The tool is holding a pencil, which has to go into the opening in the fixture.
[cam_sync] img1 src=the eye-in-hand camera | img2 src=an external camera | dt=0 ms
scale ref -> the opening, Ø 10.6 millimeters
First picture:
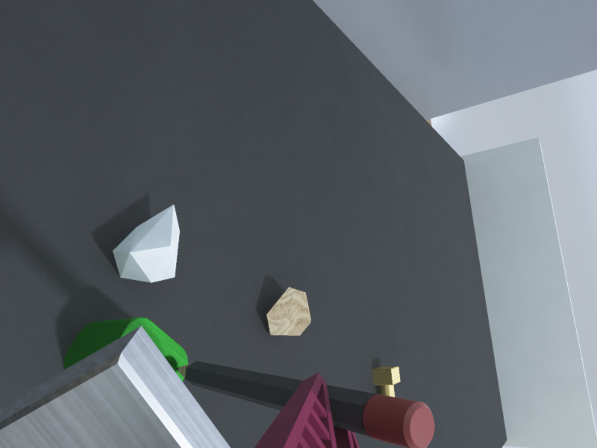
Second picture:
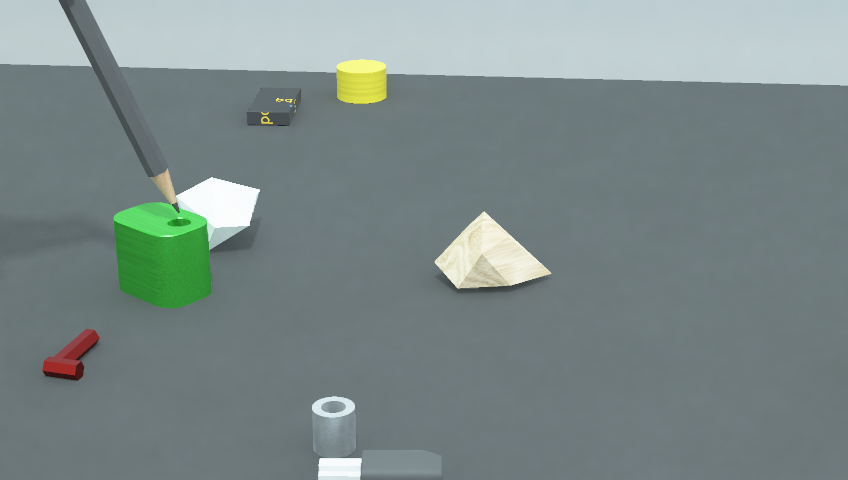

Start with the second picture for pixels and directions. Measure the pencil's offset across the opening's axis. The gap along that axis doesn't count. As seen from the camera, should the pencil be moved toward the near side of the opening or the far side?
far
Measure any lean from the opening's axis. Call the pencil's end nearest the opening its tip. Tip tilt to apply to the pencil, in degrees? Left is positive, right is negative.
+22°
